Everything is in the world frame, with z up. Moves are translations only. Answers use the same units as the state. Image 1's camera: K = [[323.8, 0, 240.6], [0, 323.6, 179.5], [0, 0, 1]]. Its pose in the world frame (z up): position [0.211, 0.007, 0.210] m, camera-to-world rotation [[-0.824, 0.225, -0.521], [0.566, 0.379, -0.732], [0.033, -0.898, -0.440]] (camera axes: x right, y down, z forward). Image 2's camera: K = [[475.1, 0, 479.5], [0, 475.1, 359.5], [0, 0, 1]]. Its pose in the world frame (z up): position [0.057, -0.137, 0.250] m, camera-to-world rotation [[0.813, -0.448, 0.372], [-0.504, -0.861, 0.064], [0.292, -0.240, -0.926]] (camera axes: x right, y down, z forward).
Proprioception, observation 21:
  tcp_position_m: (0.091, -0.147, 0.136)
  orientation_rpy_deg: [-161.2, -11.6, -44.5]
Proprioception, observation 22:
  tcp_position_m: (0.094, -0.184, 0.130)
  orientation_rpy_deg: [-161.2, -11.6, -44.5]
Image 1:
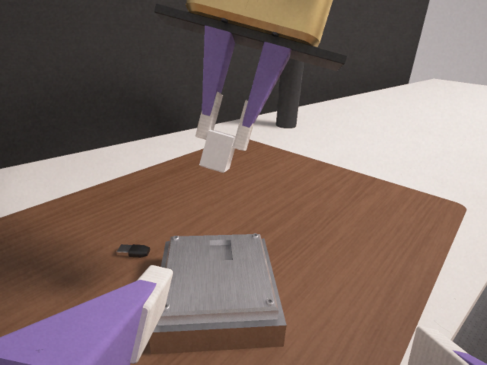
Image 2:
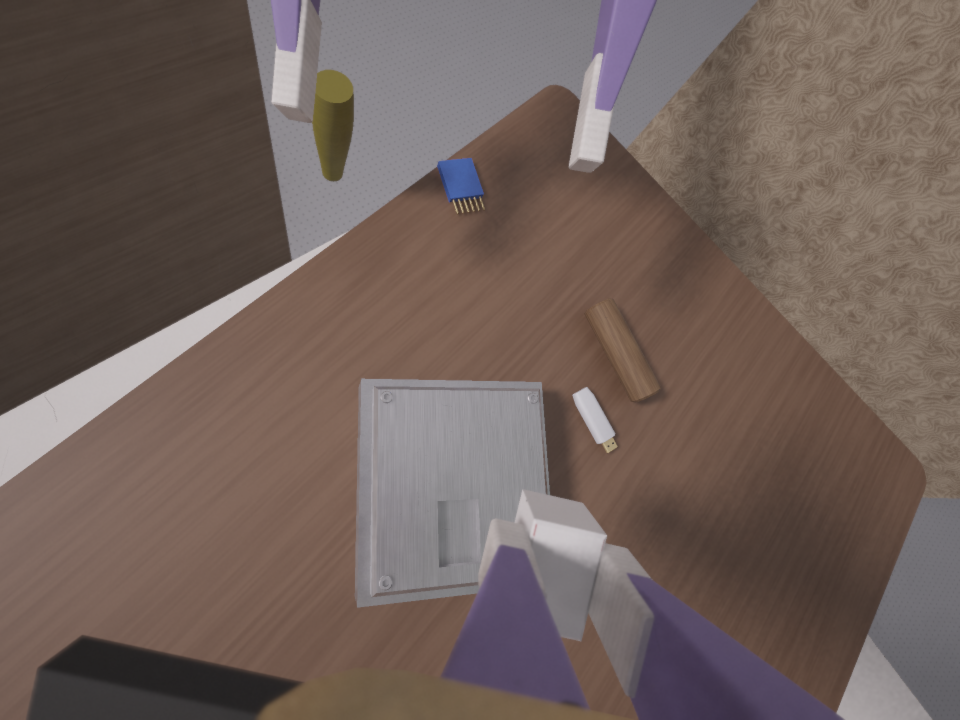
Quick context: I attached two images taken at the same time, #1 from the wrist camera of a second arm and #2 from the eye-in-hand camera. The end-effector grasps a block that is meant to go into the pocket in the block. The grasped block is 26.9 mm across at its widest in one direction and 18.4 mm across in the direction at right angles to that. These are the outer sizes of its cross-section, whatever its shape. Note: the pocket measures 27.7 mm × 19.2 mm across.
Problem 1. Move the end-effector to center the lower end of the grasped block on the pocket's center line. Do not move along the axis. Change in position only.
(-0.007, -0.002, 0.000)

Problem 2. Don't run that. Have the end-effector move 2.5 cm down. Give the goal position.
(0.094, -0.184, 0.105)
